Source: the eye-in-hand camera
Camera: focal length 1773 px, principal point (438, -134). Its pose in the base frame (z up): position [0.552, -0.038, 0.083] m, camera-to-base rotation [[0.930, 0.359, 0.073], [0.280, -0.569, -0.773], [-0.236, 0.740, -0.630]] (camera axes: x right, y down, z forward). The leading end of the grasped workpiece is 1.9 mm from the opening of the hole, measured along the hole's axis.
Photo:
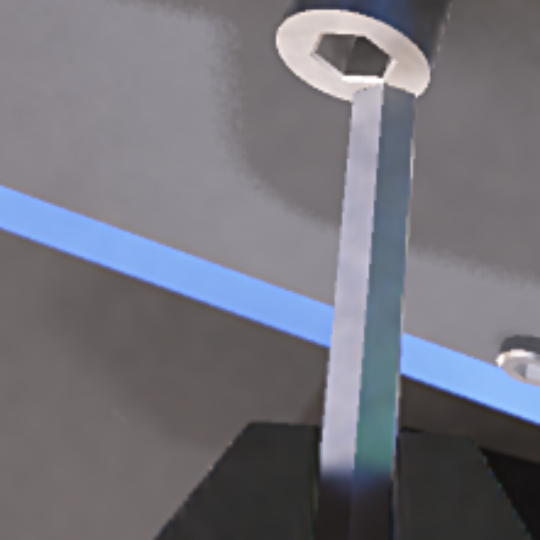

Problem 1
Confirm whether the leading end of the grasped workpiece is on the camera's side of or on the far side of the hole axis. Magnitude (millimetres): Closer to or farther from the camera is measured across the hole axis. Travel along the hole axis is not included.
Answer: 0 mm
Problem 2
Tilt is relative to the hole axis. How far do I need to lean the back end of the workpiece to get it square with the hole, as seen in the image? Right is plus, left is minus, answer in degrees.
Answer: -10.7°
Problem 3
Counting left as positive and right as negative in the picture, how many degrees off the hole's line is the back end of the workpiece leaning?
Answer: -10.7°
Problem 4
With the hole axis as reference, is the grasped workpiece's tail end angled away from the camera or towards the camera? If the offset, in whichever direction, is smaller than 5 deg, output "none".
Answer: none
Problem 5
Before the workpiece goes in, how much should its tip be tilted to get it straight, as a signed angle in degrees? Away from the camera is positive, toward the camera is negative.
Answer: -3.5°
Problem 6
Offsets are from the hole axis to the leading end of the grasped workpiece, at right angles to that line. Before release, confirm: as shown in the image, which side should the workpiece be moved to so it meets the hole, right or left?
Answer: Left
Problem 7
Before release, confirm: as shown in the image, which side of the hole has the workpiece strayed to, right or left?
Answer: Right
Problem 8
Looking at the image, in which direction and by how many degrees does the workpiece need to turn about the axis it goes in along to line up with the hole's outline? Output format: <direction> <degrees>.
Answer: clockwise 18.3
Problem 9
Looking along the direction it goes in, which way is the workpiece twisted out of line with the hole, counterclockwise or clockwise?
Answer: It's twisted 18.3° counterclockwise out of line.
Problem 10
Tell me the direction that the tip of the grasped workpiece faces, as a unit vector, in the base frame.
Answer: [-0.18, -0.08, -0.98]
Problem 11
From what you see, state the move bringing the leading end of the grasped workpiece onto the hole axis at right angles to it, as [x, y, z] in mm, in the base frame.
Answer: [-2.5, -0.1, 0.0]
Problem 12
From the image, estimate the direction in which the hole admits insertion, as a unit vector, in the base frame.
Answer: [0.00, 0.00, -1.00]
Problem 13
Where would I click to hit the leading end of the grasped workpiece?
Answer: (385, 99)
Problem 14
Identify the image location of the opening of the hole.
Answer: (352, 58)
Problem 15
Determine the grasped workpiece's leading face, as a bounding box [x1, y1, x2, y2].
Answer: [354, 80, 416, 118]
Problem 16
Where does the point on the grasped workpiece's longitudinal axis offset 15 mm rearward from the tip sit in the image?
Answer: (366, 343)
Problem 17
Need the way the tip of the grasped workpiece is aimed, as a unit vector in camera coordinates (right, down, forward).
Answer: [0.04, -0.75, 0.66]
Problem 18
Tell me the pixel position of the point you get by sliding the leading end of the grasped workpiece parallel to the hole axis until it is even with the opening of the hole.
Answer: (393, 73)
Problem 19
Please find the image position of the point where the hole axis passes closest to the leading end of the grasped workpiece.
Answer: (343, 85)
